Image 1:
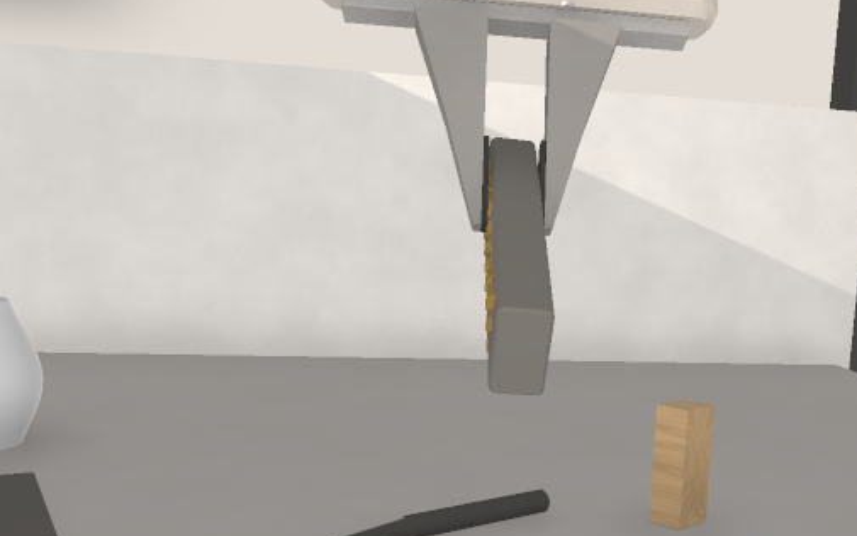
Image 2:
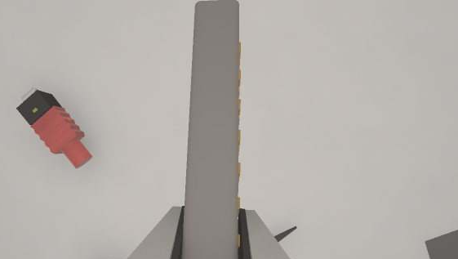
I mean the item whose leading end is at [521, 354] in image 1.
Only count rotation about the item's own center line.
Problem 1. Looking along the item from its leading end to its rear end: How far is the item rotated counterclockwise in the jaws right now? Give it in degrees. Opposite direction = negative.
-2.8

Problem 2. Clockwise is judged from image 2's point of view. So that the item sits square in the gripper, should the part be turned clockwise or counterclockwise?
Clockwise
